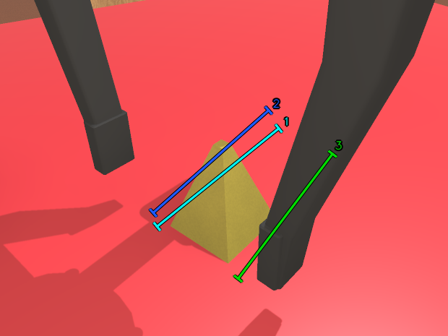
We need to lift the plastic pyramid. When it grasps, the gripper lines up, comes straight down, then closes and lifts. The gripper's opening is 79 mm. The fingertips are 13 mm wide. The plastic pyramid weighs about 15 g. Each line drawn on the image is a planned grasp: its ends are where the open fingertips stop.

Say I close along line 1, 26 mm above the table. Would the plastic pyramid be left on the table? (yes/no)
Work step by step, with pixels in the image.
Open fingertips: (157, 226) and (278, 128)
Way in: clear.
The fingers overlap it by 14 mm from their tips.
Width at the pads: 13 mm
Once gripped, the pads press on it about 20° from head-on.
Weight: about 15 g
Center of mass: (223, 201), 0 mm horizontally from the middle of where it's gripped
The pads can hold that.
Answer: no
